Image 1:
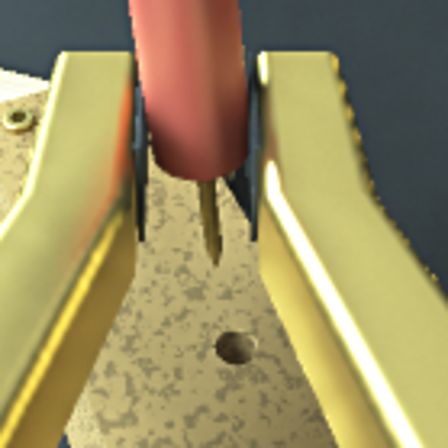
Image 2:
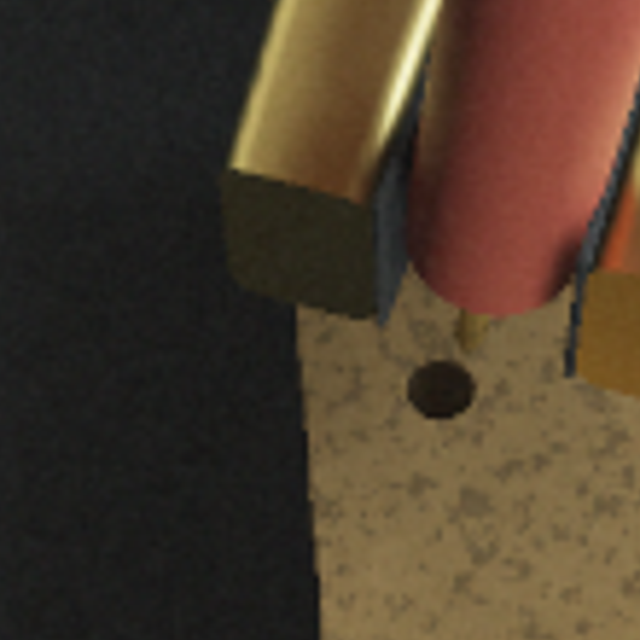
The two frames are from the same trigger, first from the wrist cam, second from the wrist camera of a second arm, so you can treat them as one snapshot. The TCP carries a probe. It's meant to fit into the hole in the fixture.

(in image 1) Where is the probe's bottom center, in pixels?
(216, 267)
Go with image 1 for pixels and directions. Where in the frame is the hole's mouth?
(236, 346)
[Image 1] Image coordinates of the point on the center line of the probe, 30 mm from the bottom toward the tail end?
(191, 60)
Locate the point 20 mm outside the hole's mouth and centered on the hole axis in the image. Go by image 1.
(239, 233)
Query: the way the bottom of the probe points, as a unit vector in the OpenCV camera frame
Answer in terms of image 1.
[0.10, 0.85, 0.52]
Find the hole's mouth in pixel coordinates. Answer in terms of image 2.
(439, 388)
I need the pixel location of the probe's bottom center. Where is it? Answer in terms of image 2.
(465, 352)
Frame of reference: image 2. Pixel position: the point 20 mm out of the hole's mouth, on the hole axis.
(444, 241)
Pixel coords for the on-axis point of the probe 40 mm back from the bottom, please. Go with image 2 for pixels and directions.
(538, 49)
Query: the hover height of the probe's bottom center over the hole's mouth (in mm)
11.3 mm
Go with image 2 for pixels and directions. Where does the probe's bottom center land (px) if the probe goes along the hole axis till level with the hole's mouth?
(461, 429)
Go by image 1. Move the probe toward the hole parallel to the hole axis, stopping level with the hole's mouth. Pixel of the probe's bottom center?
(215, 328)
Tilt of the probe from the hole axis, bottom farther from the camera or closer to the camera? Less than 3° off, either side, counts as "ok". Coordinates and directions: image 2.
farther
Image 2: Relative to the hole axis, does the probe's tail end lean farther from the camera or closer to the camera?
closer
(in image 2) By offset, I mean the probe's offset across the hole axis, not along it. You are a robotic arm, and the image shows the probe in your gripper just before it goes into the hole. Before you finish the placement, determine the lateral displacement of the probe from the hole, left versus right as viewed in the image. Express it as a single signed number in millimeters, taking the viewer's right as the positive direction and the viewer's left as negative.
+1.7 mm
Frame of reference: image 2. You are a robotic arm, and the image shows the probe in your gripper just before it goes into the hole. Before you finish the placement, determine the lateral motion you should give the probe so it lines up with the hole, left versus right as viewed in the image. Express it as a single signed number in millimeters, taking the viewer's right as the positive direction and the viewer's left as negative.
-1.7 mm
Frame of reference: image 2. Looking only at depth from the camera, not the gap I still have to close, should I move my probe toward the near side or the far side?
Toward the far side.
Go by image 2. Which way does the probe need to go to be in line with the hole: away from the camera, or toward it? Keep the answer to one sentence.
It needs to go away from the camera.
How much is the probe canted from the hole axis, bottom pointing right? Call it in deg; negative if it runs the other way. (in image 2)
-4
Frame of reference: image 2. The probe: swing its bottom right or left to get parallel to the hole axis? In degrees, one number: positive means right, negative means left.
4
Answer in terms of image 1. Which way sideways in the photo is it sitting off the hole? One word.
left
